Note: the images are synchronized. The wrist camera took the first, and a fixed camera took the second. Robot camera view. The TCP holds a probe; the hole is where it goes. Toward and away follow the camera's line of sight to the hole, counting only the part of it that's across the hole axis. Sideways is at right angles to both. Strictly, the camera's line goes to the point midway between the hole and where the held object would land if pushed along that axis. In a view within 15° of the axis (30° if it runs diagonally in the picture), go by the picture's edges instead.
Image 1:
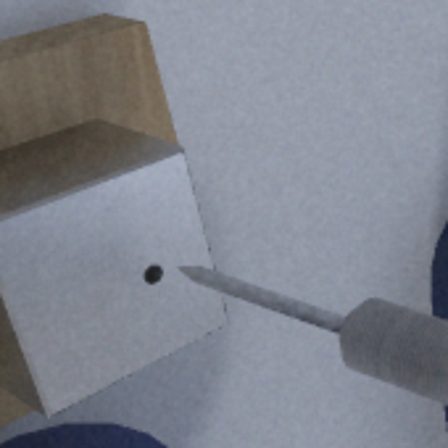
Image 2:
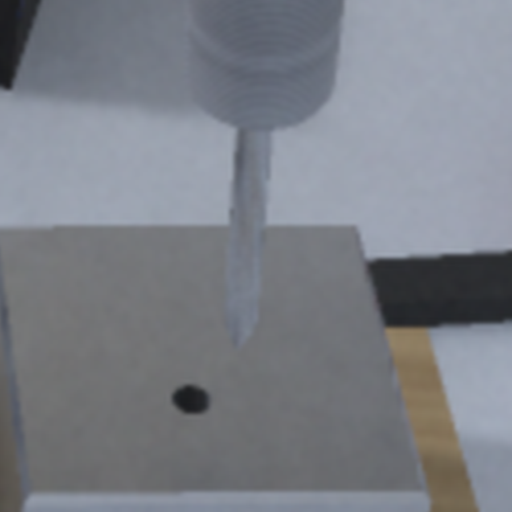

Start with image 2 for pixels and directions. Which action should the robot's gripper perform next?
Swing the probe's rear end 3 degrees right and 12 degrees to the far side, pivoting on its tip. Move the probe 3 mm left. Then slide it straight in.
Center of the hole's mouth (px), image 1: [153, 274]
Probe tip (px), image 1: [178, 267]
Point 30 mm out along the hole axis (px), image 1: [282, 333]
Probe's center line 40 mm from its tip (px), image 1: [414, 350]
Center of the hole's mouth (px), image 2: [191, 399]
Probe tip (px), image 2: [237, 347]
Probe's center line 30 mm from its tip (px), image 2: [257, 95]
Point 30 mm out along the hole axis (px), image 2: [241, 97]
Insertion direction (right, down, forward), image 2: [-0.01, 0.76, 0.65]
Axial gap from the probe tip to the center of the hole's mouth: 6 mm
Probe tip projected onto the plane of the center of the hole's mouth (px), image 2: [227, 407]
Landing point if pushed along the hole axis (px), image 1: [153, 256]
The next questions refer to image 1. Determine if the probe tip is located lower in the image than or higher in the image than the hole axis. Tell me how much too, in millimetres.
Higher, 2 mm
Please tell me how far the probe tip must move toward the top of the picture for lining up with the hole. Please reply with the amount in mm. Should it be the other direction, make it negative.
-2
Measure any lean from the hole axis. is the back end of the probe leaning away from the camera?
yes
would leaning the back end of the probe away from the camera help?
no
